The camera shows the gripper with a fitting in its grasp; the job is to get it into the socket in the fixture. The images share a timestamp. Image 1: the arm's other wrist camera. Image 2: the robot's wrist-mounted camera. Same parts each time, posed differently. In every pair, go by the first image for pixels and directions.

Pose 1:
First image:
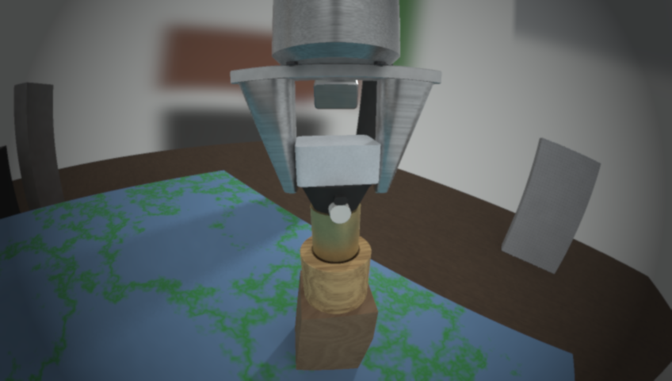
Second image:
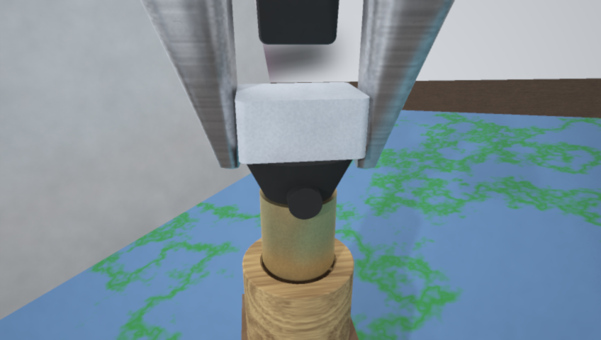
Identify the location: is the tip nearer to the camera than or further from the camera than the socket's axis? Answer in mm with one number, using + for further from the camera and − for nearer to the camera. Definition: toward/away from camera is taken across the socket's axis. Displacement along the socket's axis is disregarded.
0.1

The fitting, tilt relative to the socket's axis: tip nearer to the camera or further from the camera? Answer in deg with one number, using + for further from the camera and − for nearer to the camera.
0
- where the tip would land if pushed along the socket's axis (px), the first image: (335, 248)

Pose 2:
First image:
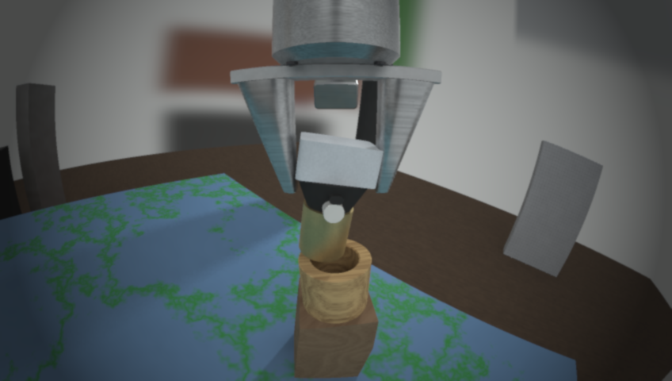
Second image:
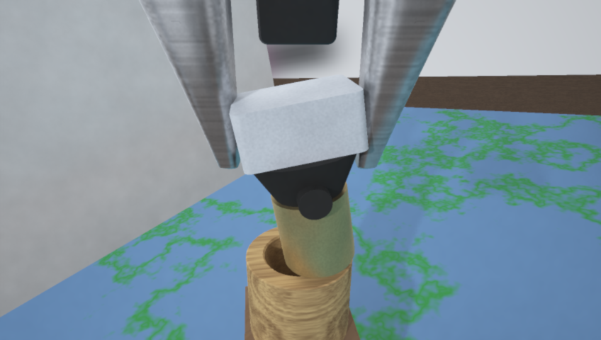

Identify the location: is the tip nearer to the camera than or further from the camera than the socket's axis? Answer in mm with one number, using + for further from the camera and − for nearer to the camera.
4.8

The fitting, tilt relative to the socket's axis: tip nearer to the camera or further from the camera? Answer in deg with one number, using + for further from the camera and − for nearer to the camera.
-1
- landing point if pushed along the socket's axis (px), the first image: (321, 252)

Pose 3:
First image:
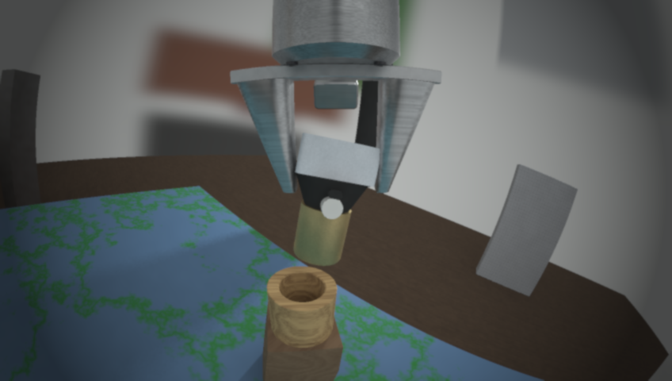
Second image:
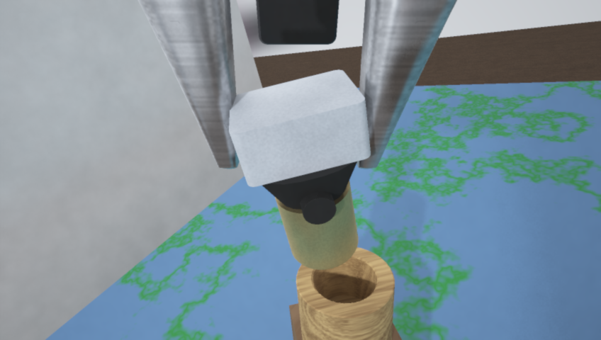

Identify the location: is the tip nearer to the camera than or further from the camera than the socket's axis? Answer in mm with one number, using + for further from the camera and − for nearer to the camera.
2.7

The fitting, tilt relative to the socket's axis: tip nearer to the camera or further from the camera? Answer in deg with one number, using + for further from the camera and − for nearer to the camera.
-7
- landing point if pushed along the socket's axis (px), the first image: (315, 283)

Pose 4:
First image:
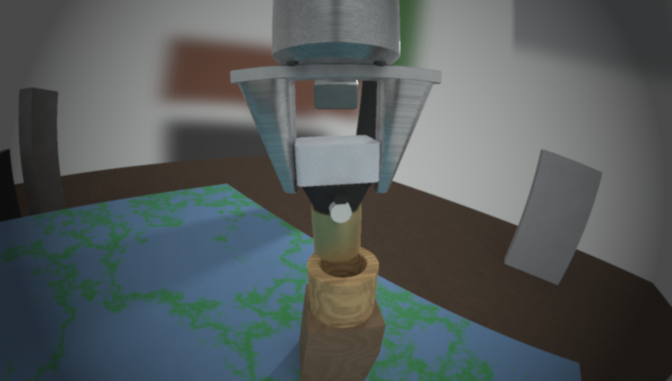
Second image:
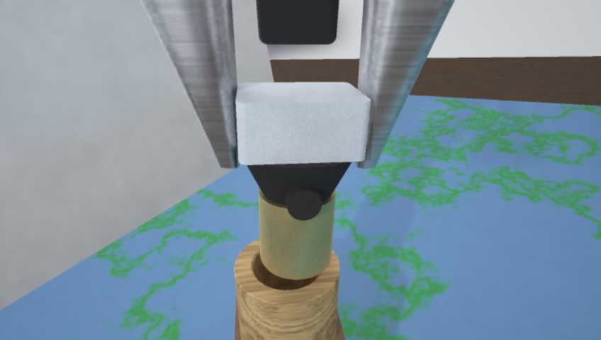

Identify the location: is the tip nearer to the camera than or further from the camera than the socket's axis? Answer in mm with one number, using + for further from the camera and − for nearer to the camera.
3.6

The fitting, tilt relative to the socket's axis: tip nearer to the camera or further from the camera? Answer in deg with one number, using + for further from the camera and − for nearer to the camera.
2
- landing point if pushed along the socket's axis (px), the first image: (337, 258)
